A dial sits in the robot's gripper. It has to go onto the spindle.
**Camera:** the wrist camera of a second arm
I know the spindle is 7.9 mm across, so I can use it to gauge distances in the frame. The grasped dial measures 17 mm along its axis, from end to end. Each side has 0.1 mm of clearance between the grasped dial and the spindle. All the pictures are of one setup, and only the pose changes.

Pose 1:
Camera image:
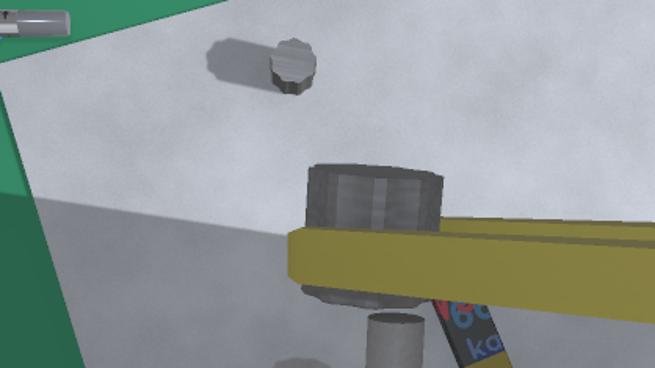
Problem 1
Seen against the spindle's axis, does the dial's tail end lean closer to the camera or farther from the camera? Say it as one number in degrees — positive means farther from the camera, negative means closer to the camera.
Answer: -2.9
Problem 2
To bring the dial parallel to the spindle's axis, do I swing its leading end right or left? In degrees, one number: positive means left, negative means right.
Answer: -1.8
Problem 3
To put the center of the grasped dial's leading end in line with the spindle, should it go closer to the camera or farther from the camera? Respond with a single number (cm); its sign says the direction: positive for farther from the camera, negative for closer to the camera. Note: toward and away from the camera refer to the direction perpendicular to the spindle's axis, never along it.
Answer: -0.1
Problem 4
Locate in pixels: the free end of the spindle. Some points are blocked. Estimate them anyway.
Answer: (396, 317)
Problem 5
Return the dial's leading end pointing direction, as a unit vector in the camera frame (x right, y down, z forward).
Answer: [-0.07, 0.97, 0.22]

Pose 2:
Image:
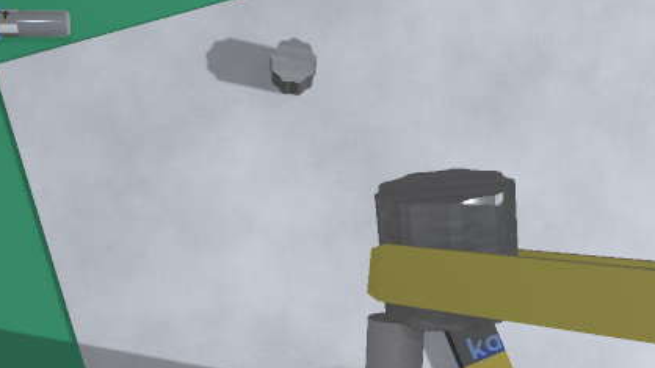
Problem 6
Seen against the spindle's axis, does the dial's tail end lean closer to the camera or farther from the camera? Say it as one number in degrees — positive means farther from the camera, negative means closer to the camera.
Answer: -11.0
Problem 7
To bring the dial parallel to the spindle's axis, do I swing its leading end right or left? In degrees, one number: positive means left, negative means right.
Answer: 7.0
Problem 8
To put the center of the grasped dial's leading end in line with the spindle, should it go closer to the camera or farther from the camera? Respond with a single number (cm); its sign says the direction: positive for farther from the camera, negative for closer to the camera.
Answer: 0.2
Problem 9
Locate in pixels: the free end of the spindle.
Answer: (396, 317)
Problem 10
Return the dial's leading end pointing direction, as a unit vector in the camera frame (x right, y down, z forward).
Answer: [0.09, 0.93, 0.34]

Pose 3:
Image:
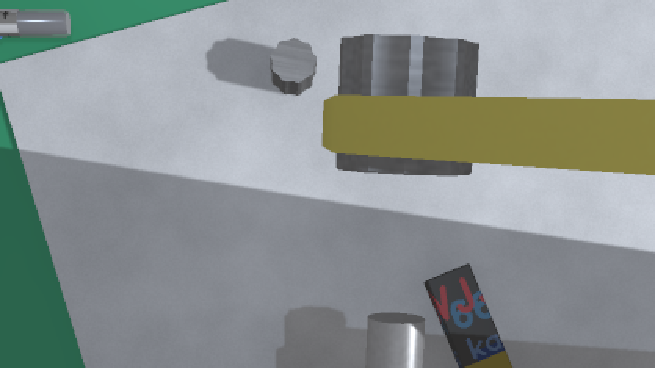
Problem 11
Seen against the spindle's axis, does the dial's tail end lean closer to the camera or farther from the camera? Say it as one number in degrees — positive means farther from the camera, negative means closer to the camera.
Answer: 0.0
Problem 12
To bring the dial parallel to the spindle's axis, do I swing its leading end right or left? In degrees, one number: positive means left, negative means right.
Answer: 0.0
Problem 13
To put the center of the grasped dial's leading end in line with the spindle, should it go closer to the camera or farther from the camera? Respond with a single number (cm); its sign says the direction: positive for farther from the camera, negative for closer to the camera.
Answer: 0.0
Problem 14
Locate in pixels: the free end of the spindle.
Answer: (396, 317)
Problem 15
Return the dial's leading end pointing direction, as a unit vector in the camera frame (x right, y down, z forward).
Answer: [-0.04, 0.98, 0.17]

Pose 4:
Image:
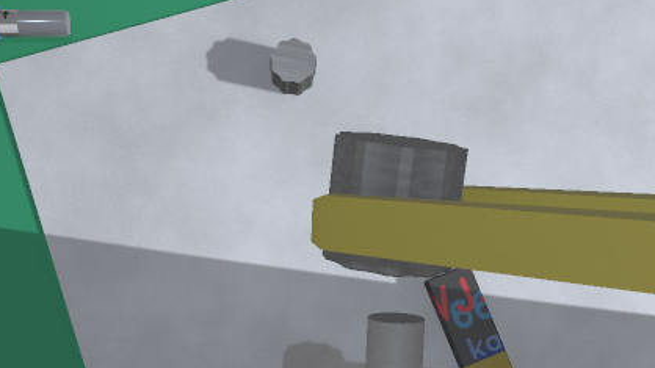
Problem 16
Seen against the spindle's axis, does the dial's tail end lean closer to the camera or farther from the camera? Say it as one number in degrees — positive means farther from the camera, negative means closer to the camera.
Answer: -3.9
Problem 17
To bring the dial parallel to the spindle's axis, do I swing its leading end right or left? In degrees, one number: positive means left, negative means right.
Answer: -4.4
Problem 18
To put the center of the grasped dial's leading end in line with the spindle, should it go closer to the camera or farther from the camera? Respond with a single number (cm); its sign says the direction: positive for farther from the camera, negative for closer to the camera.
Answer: -0.4
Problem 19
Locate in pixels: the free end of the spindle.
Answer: (396, 317)
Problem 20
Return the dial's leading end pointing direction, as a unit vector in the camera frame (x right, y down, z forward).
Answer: [-0.12, 0.96, 0.24]

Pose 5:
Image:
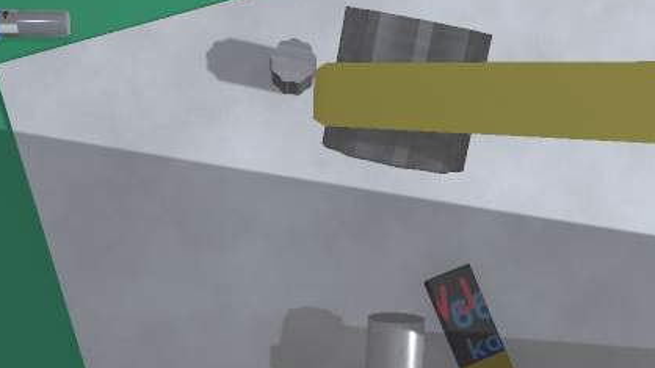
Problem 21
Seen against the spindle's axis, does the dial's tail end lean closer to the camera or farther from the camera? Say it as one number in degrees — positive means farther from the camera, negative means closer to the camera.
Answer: -4.9
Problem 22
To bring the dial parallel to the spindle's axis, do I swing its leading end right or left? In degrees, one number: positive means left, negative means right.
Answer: -8.4
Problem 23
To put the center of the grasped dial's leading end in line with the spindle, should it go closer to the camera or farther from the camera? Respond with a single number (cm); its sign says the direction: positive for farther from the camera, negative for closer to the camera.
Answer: 0.7
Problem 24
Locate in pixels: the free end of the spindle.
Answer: (396, 317)
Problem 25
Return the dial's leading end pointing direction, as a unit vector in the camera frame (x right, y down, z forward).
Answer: [-0.18, 0.95, 0.25]

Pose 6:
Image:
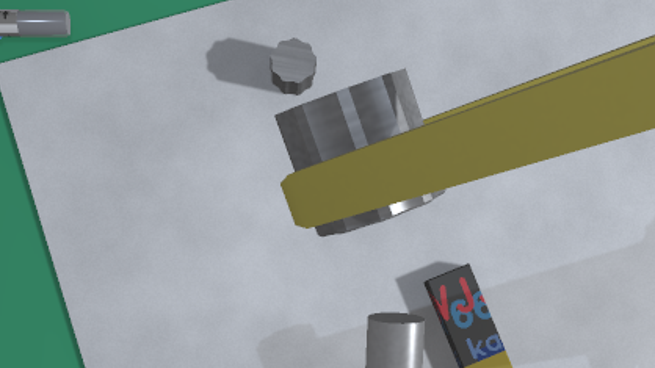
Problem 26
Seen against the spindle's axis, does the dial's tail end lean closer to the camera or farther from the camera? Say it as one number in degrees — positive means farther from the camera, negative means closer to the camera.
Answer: -1.7
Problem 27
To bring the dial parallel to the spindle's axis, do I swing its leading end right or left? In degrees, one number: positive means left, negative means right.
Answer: 21.7
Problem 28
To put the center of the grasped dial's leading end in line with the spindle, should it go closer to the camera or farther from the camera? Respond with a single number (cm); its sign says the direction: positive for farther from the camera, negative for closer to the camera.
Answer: 0.1
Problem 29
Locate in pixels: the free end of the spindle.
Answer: (396, 317)
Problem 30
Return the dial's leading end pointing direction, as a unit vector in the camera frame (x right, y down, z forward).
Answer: [0.33, 0.93, 0.18]

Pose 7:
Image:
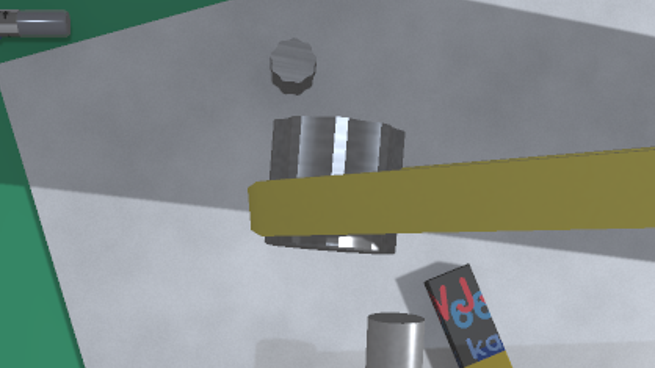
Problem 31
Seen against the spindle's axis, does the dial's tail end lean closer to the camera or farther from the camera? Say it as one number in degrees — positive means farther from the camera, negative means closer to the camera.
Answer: 8.8
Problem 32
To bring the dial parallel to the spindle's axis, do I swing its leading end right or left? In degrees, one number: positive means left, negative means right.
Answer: -2.1
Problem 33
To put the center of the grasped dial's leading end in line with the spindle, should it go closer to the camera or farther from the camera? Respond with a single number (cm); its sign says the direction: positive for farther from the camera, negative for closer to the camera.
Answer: -0.3
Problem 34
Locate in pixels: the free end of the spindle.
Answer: (396, 317)
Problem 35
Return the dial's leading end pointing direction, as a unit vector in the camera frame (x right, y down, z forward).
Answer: [-0.08, 1.00, 0.02]

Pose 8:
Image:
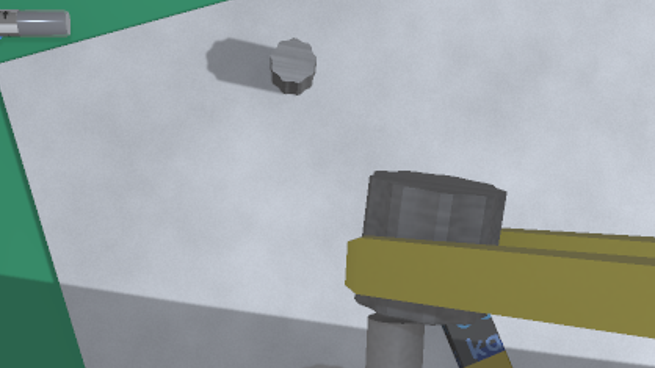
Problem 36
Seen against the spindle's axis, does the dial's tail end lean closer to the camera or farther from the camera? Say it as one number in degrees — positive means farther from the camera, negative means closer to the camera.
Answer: -4.7
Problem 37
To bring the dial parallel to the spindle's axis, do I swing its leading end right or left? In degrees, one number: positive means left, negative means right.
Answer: -4.9
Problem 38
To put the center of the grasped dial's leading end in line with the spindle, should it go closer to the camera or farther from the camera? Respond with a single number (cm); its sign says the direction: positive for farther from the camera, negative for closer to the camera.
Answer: 0.1
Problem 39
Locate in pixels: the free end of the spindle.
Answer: (396, 317)
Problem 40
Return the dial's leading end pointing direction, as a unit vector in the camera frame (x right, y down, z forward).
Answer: [-0.12, 0.96, 0.25]
